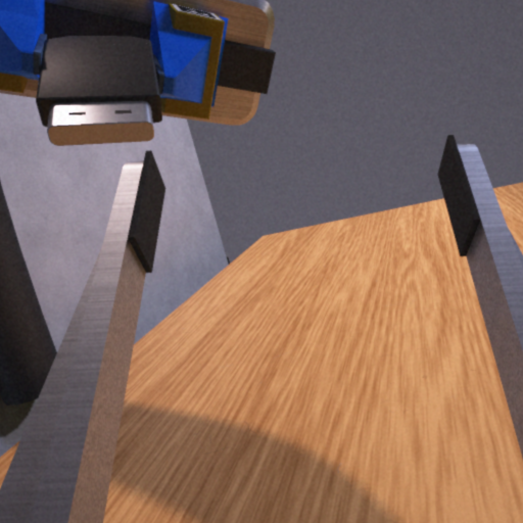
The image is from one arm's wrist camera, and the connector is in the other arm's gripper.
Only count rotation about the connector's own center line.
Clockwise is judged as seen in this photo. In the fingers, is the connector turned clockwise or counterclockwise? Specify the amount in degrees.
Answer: counterclockwise, 12°
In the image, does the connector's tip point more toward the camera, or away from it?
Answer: toward
